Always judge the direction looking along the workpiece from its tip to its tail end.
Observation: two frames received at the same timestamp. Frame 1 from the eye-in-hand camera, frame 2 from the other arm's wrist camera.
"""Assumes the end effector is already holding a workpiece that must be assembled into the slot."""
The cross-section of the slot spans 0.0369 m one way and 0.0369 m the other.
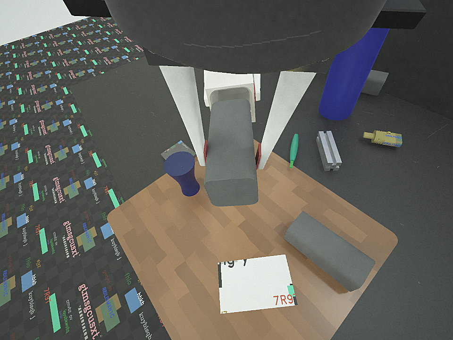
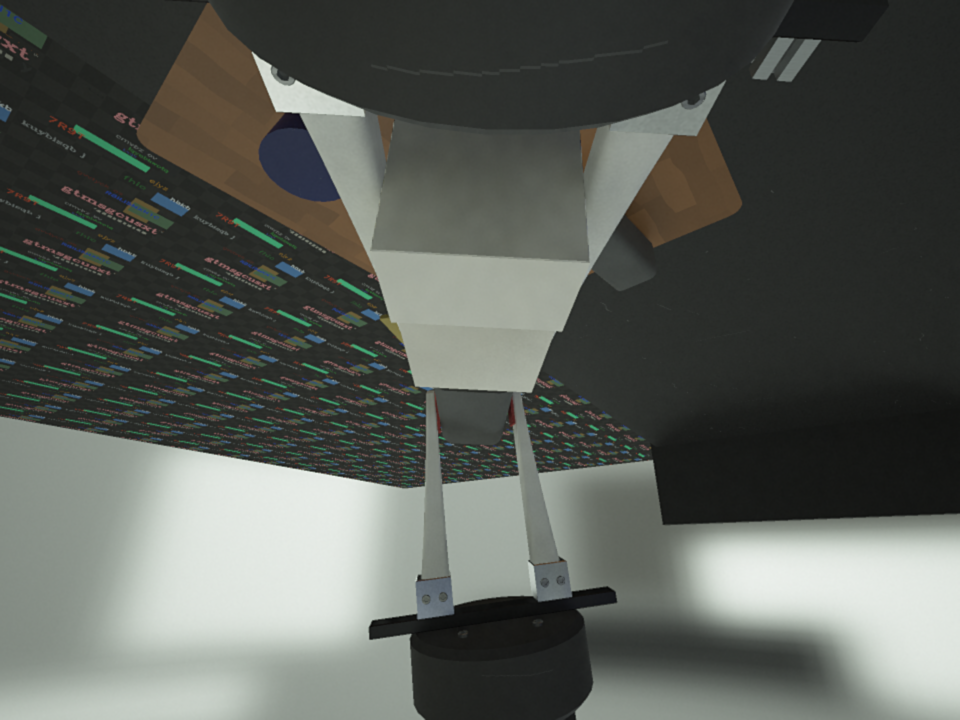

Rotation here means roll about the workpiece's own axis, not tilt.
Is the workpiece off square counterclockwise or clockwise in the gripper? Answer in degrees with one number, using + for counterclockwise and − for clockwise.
-9
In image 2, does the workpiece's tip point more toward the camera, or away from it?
toward
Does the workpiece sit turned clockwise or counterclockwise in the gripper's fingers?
clockwise
